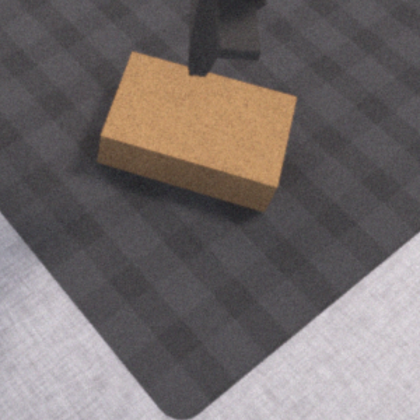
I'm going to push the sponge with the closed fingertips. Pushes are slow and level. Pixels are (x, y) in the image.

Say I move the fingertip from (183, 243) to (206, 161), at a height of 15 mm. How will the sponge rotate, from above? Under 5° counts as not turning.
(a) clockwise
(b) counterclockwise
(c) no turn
b
